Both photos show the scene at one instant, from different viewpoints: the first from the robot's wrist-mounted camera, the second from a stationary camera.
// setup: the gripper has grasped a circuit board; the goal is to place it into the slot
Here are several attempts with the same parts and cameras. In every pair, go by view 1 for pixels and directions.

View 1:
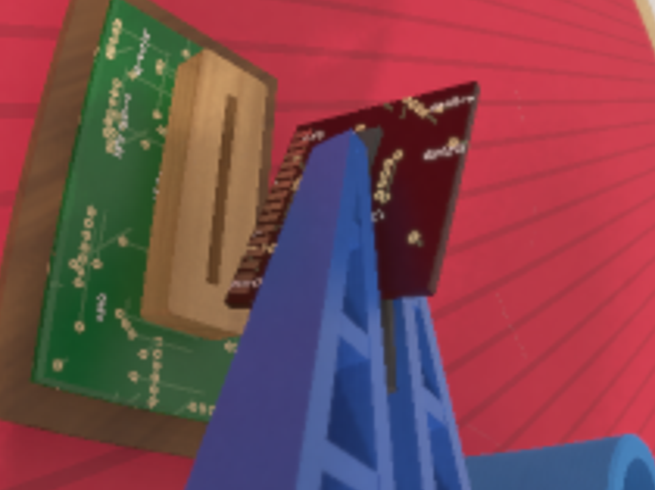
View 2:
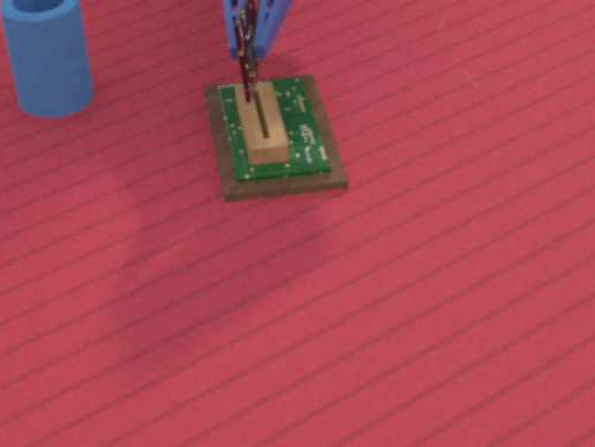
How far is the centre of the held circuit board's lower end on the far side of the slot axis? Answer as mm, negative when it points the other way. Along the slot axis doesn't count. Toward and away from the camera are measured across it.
-4
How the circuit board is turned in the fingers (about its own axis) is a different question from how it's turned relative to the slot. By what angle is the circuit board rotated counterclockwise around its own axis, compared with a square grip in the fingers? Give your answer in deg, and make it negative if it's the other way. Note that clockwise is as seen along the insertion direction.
0
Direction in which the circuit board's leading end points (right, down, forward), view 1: [-0.81, 0.21, 0.54]

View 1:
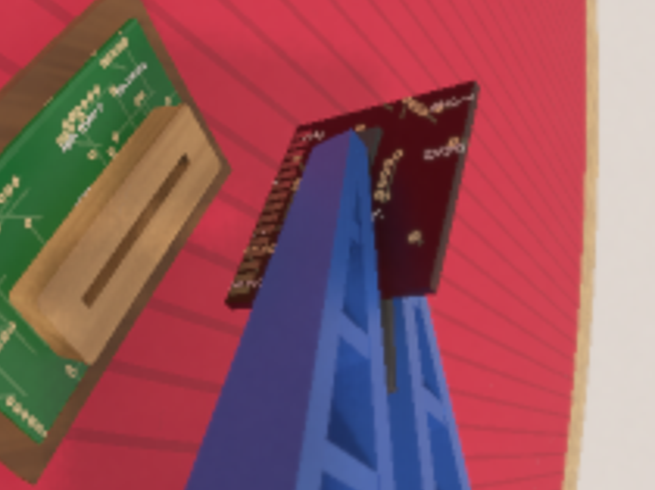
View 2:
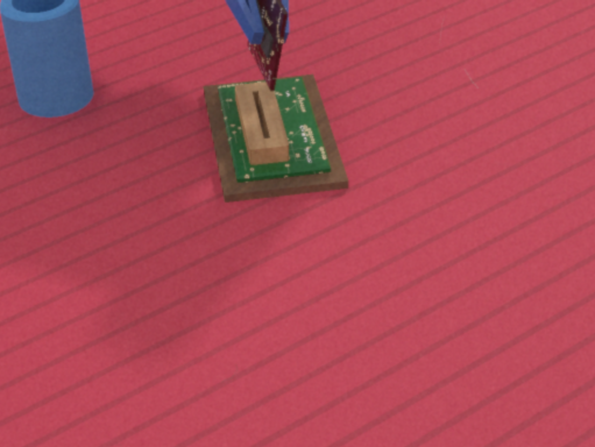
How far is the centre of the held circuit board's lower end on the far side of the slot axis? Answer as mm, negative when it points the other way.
3
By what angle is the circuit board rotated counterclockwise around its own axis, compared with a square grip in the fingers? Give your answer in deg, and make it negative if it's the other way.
0
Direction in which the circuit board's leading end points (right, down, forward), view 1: [-0.81, 0.21, 0.54]

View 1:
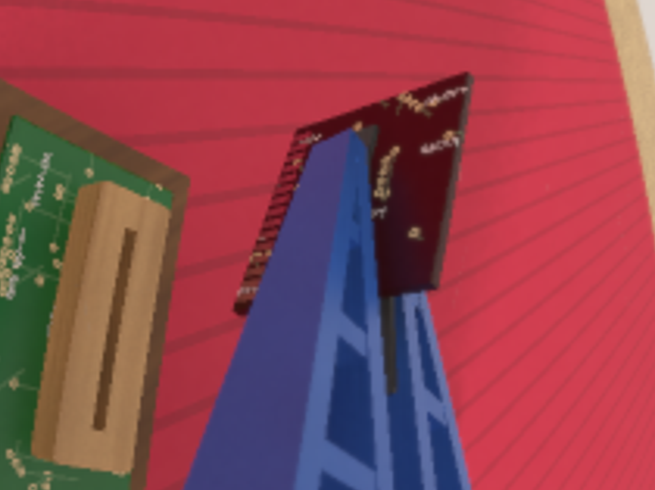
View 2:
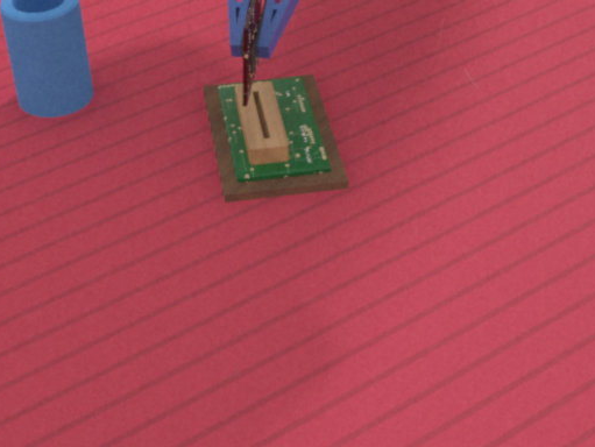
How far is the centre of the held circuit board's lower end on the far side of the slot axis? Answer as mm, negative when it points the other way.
11
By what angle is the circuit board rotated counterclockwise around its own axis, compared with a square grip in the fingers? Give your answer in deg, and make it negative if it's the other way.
2
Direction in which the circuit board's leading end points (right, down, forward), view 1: [-0.79, 0.27, 0.56]

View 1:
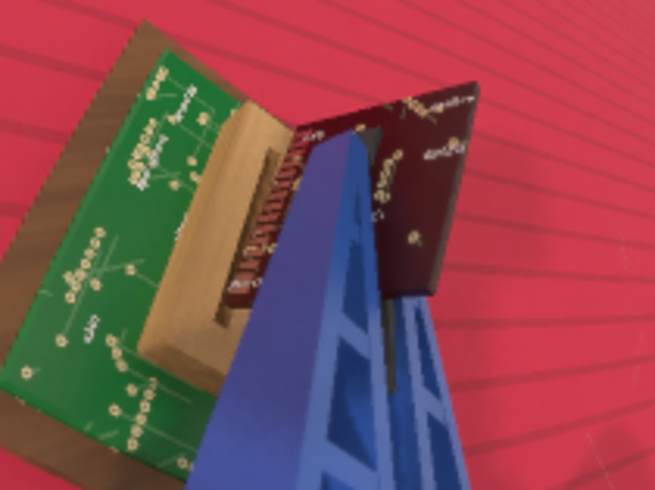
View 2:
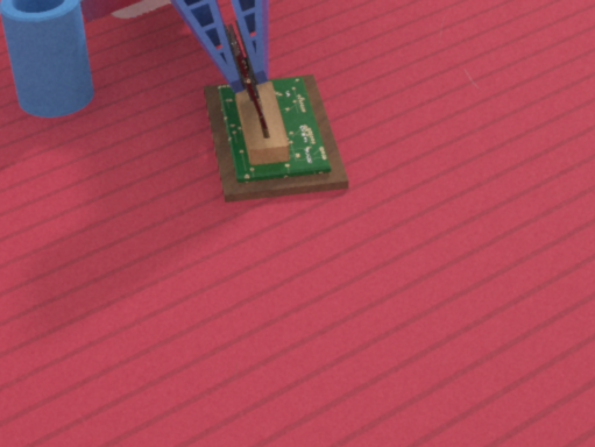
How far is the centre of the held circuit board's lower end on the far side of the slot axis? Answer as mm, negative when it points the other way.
2
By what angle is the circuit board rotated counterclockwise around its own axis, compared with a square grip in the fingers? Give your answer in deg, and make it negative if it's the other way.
0
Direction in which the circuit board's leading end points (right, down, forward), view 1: [-0.81, 0.21, 0.54]
